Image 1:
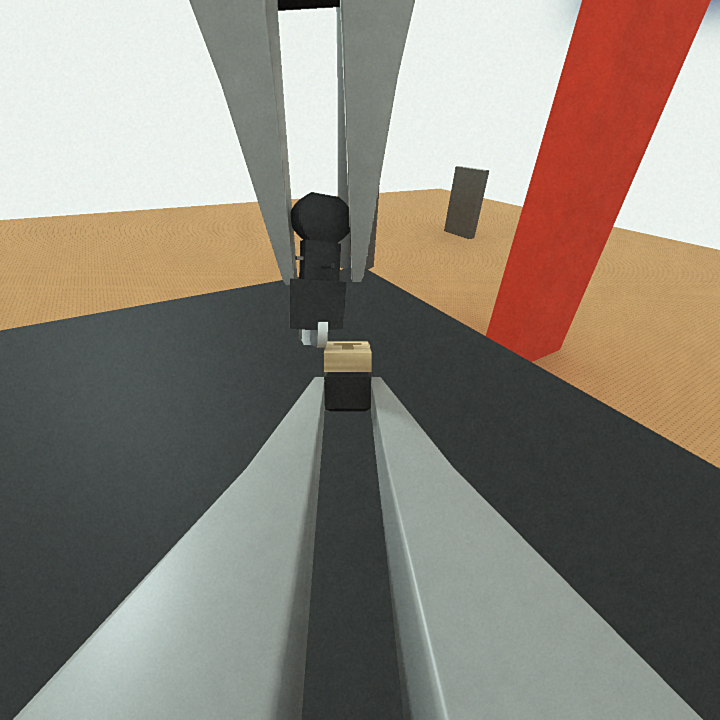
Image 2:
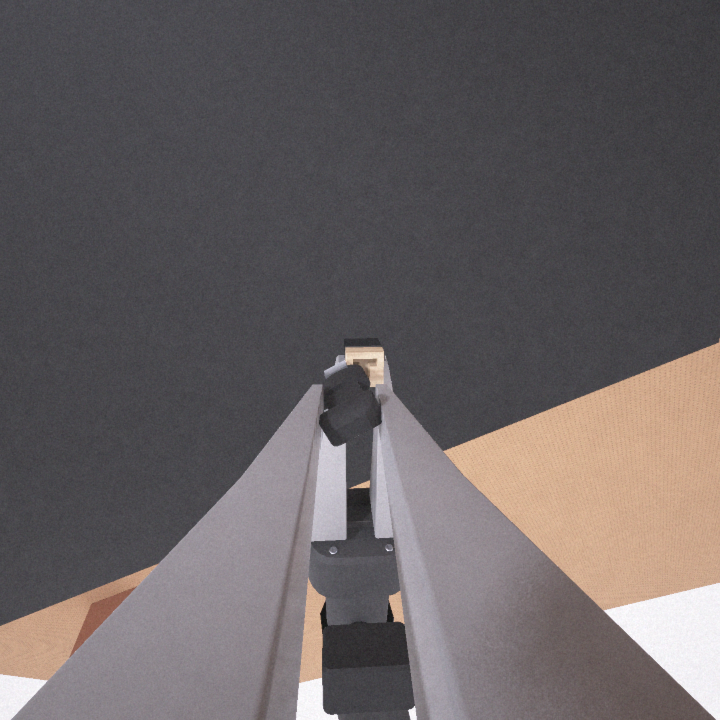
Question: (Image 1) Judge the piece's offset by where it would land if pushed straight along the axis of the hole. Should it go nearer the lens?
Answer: No

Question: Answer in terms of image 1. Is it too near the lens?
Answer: Yes

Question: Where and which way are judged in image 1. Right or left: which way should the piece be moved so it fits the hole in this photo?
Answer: right

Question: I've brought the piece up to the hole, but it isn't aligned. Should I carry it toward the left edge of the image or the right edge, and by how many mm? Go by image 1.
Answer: The right edge, 12 mm

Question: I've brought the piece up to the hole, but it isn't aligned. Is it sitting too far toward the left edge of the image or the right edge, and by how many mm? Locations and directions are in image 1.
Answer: The left edge, 12 mm

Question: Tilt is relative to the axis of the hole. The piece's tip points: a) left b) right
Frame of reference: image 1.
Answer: a

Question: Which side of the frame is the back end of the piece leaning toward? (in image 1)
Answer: Right

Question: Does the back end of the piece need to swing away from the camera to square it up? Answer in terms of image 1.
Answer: No
